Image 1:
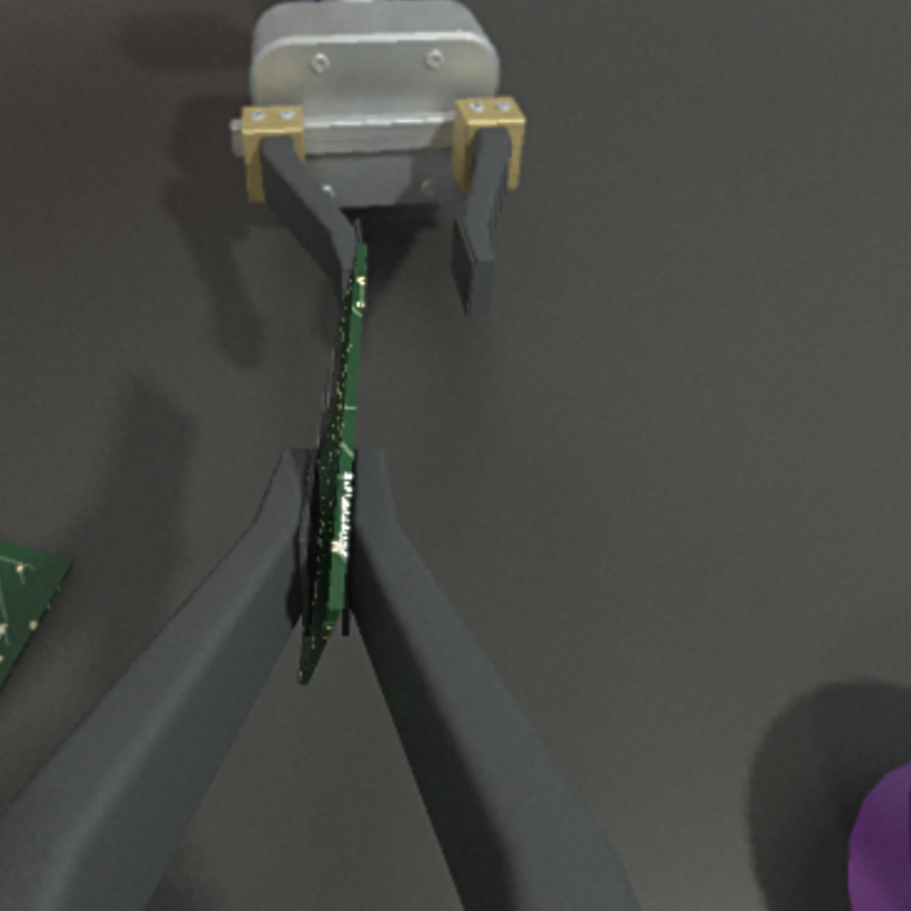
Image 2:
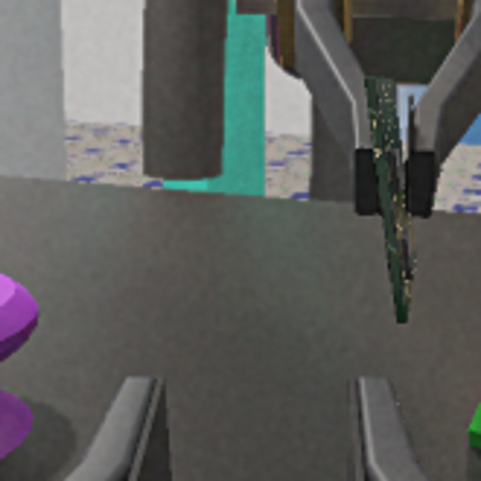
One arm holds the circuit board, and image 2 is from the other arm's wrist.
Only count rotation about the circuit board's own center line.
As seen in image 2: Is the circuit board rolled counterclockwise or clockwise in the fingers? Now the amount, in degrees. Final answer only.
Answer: 10 degrees counterclockwise
